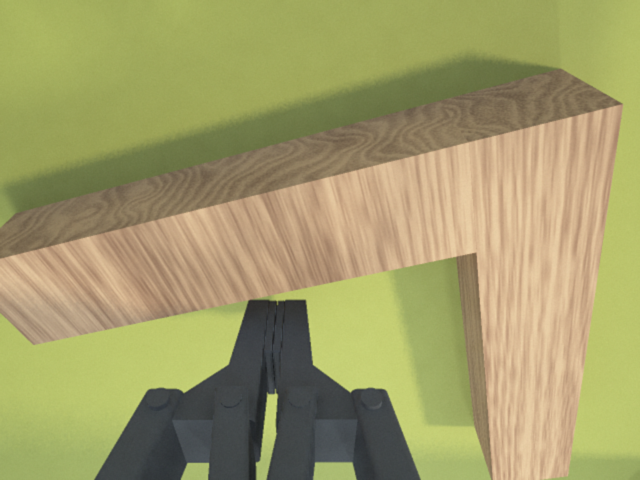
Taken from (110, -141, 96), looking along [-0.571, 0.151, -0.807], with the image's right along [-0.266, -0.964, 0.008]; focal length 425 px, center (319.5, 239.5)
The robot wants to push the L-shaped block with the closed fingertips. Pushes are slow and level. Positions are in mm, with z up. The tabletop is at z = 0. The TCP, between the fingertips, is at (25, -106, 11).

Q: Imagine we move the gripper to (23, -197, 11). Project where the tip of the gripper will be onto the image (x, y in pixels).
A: (618, 261)

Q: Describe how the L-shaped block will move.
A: It slides along with almost no turn.
